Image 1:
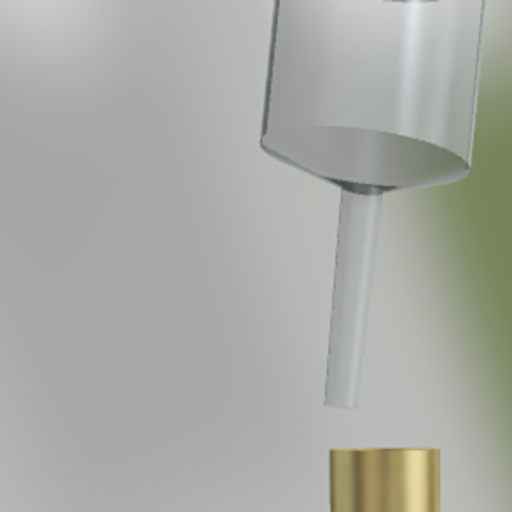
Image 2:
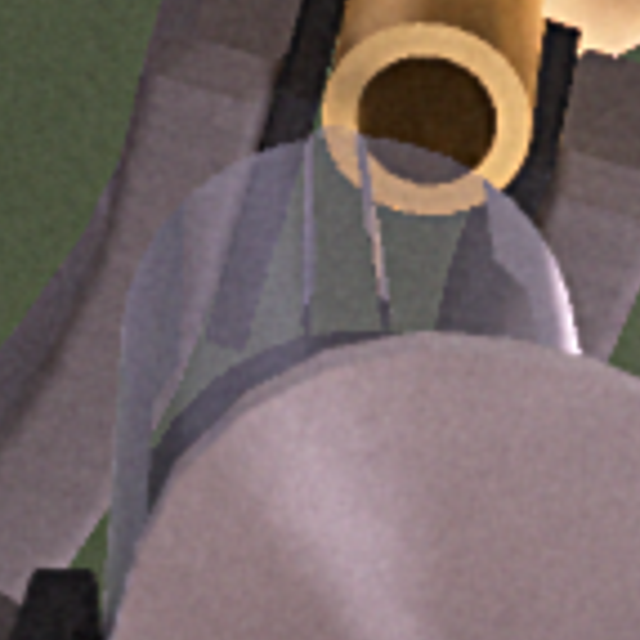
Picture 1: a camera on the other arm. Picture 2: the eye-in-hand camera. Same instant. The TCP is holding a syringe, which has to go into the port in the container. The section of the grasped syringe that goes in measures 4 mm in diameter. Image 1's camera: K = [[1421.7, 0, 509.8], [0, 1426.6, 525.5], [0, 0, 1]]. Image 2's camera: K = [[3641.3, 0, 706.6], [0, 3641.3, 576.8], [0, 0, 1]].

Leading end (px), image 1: (340, 407)
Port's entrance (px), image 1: (385, 449)
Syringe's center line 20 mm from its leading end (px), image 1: (362, 195)
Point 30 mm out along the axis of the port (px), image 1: (382, 126)
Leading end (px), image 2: (335, 155)
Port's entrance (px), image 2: (426, 120)
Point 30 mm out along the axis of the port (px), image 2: (375, 403)
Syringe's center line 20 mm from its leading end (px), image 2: (346, 316)
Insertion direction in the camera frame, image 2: [0.01, -0.52, 0.86]
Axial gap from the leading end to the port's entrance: 4.0 mm
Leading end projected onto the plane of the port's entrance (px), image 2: (343, 122)
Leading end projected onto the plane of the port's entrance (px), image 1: (341, 449)

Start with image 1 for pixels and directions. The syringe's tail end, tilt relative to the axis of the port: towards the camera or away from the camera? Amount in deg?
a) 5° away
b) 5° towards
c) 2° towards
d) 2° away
a

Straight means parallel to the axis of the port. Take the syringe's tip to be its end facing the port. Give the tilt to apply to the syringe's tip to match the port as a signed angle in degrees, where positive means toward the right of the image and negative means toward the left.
+6°

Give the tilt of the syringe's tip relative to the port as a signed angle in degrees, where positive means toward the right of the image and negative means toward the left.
-6°

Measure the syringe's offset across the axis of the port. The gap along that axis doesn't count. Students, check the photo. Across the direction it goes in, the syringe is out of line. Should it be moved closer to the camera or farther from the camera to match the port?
Farther

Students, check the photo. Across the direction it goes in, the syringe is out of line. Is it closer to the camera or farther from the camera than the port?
Closer

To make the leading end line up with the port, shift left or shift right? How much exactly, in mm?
4.1 mm right

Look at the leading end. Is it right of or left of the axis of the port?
Left
